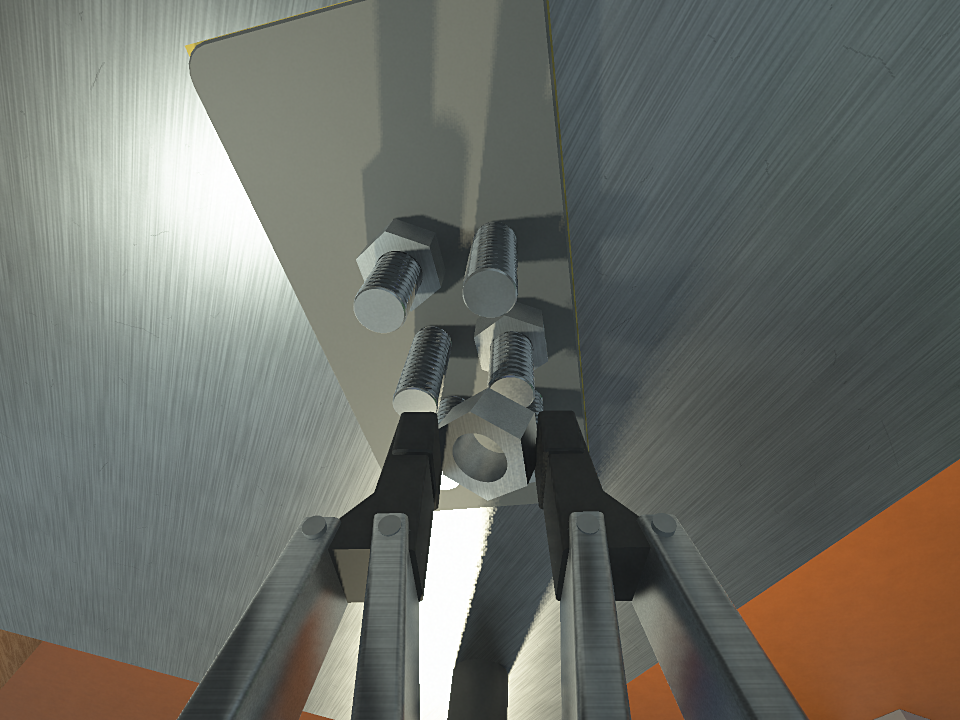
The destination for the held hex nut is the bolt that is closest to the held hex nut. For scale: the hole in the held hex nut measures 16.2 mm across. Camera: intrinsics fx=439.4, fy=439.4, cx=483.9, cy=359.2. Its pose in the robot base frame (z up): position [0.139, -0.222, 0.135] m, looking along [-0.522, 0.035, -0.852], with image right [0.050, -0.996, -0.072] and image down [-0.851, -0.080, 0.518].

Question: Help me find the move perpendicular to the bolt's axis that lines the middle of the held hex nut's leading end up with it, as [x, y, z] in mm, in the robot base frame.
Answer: [1.4, -4.1, 0.0]
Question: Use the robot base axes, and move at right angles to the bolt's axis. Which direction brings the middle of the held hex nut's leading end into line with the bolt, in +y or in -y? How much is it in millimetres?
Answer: 4.1 mm -y
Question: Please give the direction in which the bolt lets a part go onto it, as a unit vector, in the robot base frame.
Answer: [0.07, 0.02, -1.00]
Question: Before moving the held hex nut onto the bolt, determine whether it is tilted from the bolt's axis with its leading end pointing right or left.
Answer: Right
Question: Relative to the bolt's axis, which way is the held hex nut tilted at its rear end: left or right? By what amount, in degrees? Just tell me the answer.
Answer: 18° left
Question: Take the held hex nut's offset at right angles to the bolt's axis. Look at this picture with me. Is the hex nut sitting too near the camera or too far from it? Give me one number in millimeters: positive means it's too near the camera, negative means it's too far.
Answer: -1.2 mm
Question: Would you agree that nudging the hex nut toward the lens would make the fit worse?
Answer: No
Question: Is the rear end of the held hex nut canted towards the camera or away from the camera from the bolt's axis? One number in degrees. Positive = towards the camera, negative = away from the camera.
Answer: 8
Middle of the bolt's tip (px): (510, 395)
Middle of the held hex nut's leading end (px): (496, 430)
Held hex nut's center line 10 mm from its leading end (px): (484, 450)
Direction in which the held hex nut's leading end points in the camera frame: [0.36, -0.42, 0.83]
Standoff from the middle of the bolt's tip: 15.3 mm
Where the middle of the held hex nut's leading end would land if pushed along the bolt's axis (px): (498, 397)
